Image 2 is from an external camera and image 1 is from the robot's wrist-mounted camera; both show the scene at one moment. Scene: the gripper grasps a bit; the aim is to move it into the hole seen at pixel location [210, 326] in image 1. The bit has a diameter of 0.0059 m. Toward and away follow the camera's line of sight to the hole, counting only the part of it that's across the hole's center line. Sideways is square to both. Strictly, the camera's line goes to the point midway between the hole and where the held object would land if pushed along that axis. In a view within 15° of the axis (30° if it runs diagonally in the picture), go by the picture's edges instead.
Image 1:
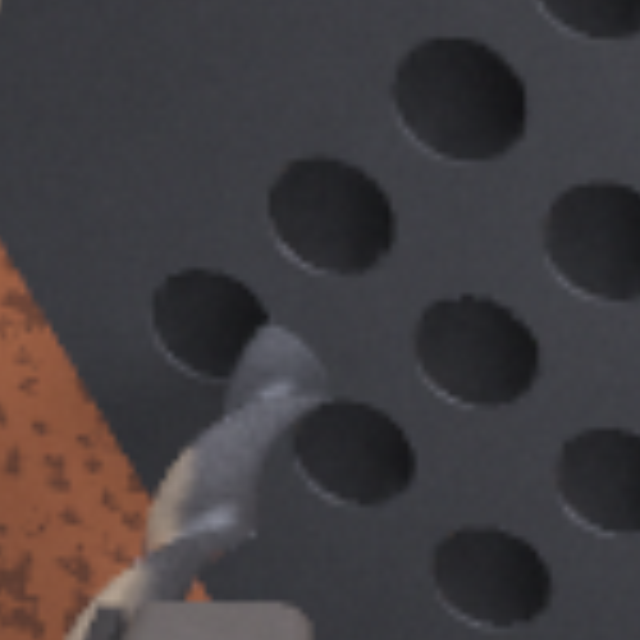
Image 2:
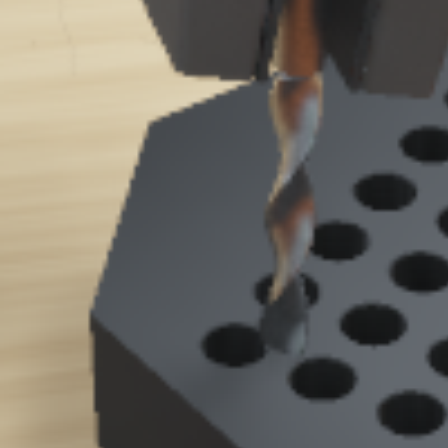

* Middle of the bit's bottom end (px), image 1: (294, 360)
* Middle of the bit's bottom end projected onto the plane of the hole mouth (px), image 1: (296, 358)
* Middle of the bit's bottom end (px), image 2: (282, 345)
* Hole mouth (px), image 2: (234, 344)
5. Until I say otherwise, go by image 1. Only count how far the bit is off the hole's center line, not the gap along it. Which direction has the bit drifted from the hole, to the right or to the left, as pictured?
It has drifted to the right.
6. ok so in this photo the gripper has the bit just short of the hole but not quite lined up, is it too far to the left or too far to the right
too far to the right
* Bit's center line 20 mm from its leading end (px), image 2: (290, 198)
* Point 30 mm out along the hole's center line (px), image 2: (231, 128)
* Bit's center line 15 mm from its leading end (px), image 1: (219, 491)
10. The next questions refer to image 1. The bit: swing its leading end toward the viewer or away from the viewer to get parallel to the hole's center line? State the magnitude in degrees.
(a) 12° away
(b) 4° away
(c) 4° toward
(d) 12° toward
c
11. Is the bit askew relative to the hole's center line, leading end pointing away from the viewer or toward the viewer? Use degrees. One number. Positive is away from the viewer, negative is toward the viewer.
4
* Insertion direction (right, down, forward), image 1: [0.20, -0.51, 0.84]
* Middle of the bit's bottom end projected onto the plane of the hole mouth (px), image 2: (282, 347)
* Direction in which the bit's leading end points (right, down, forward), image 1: [0.14, -0.47, 0.87]
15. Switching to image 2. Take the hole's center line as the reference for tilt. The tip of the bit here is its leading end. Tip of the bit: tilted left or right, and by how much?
Left by 3°
